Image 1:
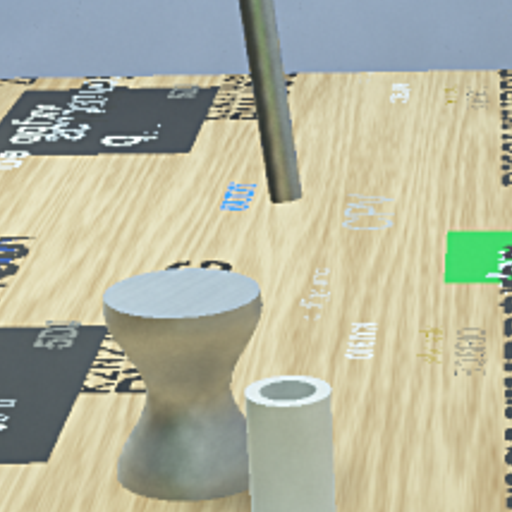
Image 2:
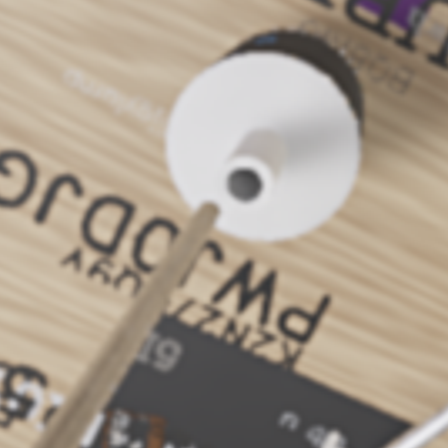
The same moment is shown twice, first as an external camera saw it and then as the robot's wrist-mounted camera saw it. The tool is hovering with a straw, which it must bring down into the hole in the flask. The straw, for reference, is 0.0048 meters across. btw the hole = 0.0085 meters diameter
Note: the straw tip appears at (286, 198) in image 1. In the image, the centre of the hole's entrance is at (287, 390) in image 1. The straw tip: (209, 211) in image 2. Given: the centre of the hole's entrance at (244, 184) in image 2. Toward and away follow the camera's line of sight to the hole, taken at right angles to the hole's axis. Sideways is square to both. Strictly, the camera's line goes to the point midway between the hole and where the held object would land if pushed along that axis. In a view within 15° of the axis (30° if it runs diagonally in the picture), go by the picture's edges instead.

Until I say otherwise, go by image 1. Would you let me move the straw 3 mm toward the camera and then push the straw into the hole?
No. Tilt the straw's rear end 6° right, pivoting on its leading end. Then make that move, and slide it straight in.
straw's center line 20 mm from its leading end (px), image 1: (264, 56)
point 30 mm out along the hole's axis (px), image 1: (278, 189)
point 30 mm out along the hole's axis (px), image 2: (222, 226)
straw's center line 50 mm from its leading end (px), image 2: (125, 339)
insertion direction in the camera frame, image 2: [-0.06, -0.26, 0.97]
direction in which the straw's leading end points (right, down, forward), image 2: [0.01, -0.34, 0.94]
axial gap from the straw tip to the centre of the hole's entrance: 28 mm
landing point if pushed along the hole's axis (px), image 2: (231, 175)
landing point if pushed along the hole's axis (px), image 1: (294, 382)
